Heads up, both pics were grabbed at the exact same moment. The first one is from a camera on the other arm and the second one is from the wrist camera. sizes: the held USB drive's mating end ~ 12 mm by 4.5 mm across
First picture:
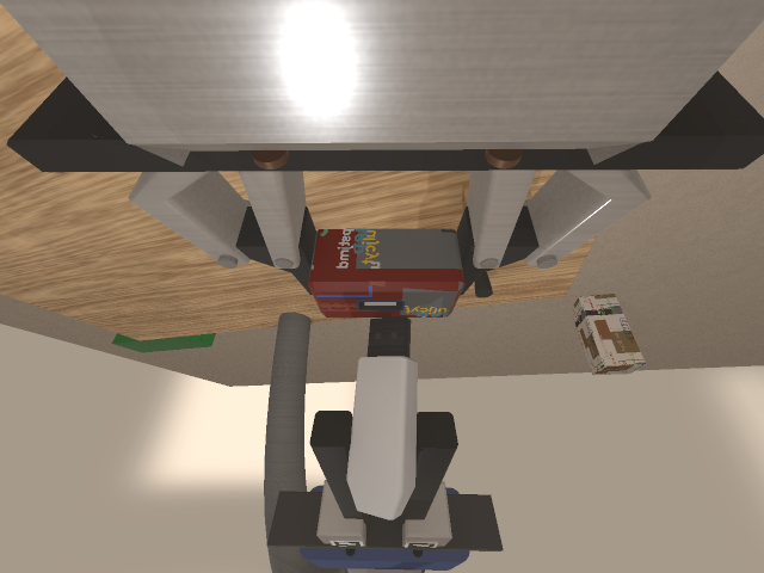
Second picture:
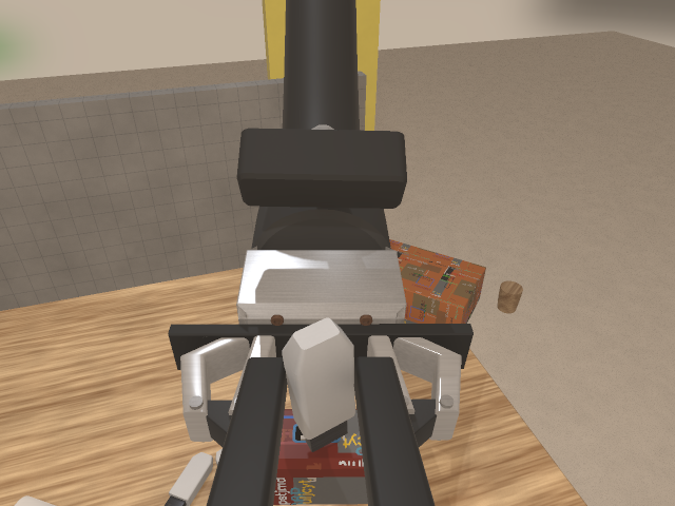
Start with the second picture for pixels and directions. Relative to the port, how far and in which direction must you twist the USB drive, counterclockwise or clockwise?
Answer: Twist it 28° clockwise.
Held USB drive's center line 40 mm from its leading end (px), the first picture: [381, 472]
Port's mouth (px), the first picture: [380, 305]

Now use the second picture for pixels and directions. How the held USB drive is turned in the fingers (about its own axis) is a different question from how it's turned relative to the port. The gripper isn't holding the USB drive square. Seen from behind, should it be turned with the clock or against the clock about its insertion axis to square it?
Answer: It should be turned with the clock.

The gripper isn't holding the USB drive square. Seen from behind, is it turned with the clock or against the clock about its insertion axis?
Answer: It's turned against the clock.
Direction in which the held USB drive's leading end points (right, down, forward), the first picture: [0.07, -0.92, 0.39]

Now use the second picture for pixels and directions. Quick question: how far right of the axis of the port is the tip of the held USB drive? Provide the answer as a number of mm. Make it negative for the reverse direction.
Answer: 3
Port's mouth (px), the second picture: [316, 432]

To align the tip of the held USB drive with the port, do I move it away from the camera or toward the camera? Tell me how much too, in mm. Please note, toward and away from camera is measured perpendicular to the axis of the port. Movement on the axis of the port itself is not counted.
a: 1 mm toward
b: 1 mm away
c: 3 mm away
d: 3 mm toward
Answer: c
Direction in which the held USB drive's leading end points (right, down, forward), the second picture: [0.05, 0.73, 0.68]
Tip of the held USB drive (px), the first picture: [390, 319]
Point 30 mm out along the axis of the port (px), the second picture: [316, 363]

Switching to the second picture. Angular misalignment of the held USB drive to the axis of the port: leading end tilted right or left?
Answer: Right

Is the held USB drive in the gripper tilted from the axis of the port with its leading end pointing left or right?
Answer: Right
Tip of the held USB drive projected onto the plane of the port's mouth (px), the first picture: [390, 310]
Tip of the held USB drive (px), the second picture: [326, 437]
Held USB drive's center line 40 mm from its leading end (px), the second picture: [318, 354]

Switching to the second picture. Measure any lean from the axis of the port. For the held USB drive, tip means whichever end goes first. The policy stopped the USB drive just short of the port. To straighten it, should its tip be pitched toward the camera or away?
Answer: Its tip should be pitched toward the camera.

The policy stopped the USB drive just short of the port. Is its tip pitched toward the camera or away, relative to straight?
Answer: Its tip is pitched away from the camera.
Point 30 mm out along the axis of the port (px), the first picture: [379, 414]
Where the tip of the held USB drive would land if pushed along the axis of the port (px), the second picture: [326, 442]

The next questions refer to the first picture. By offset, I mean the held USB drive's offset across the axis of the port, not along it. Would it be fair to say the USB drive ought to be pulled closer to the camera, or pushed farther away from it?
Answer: pulled
